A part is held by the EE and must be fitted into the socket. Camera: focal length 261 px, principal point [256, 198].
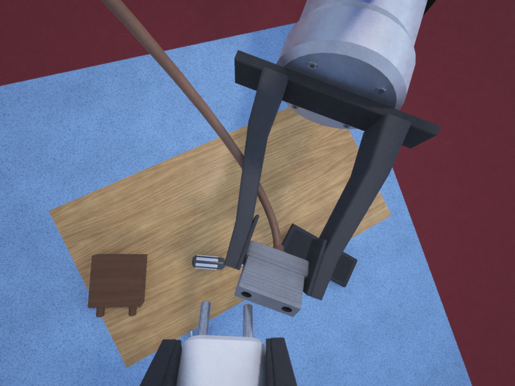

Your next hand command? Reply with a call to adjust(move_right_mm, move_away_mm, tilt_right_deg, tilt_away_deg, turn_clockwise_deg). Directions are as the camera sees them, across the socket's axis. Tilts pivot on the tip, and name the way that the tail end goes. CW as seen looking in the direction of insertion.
adjust(16.6, -6.5, -15, -2, 2)
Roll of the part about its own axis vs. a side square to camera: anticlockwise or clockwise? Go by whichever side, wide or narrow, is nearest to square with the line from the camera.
Clockwise
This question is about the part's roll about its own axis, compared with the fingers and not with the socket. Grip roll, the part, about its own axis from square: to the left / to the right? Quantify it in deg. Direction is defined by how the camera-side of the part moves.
12° right
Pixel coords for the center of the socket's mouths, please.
[266, 302]
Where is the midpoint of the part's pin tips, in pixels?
[227, 303]
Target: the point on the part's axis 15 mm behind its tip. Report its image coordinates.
[225, 340]
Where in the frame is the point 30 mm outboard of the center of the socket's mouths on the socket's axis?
[249, 380]
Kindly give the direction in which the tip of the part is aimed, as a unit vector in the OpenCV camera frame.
[-0.02, -0.72, 0.69]
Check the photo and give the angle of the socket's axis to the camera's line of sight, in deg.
64
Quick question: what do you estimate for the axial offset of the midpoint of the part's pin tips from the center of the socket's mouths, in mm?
3
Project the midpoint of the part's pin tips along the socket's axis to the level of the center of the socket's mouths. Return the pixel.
[229, 297]
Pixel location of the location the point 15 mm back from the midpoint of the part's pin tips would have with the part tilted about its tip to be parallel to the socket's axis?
[215, 338]
